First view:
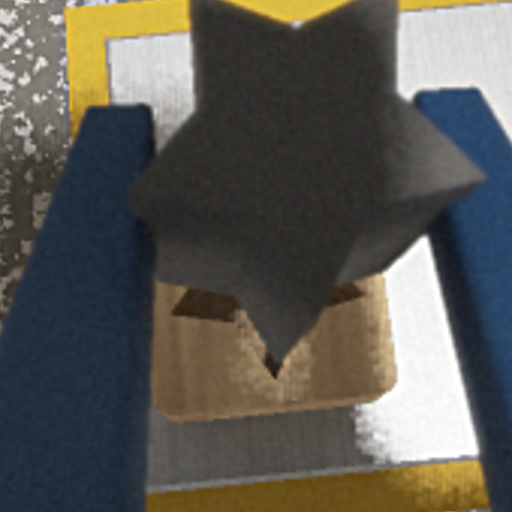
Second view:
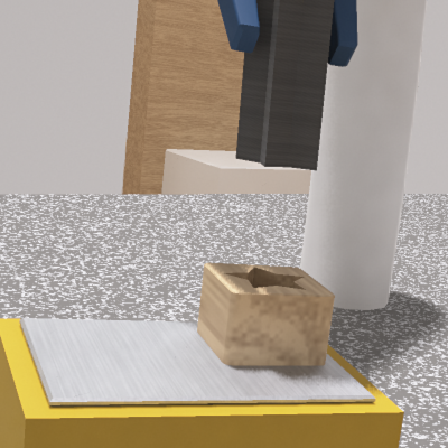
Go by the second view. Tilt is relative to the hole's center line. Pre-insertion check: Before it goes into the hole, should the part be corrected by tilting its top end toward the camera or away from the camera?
Its top end should be tilted 1.5° toward the camera.
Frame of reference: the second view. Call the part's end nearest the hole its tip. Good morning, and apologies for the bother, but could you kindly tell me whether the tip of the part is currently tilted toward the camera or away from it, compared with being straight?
Toward
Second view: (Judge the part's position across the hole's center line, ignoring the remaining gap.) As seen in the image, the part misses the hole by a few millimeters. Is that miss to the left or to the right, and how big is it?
To the left, 0.6 mm
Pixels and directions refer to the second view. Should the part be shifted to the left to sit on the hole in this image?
No
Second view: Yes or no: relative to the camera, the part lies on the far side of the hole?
Yes
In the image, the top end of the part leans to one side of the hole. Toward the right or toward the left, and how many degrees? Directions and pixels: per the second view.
Toward the left, 1.7°
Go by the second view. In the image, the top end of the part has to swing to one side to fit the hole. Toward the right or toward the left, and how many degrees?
Toward the right, 1.7°
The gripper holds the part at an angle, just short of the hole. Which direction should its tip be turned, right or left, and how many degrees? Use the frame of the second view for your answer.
Left, 1.7 degrees
